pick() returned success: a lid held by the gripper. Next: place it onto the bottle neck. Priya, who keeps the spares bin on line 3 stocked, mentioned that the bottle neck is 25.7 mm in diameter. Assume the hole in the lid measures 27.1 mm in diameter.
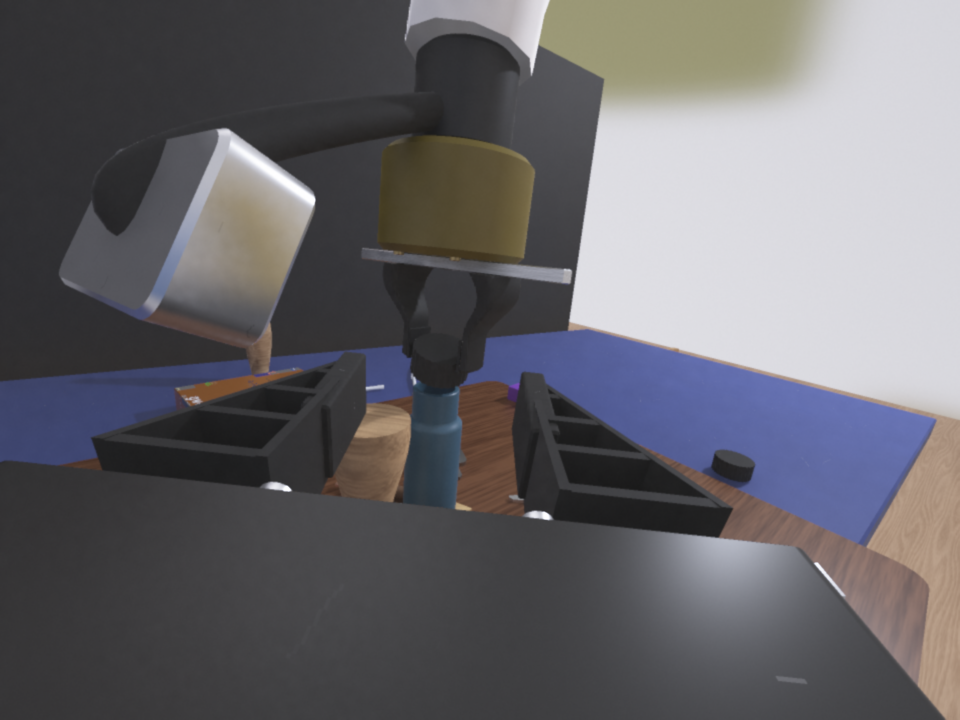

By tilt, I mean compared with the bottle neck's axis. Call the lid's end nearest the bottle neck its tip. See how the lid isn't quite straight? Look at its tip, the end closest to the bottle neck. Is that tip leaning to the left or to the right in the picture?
Left
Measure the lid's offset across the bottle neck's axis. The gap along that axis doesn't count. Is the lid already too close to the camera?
Yes
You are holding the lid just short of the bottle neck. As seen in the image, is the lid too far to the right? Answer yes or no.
Yes
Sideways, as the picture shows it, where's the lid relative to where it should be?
Too far right
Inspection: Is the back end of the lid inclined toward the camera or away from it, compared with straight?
The back end is inclined 16° toward the camera.
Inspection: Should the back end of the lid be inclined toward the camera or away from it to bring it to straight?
The back end should be inclined 16° away from the camera.
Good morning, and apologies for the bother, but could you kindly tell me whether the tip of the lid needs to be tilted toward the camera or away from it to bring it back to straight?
Toward
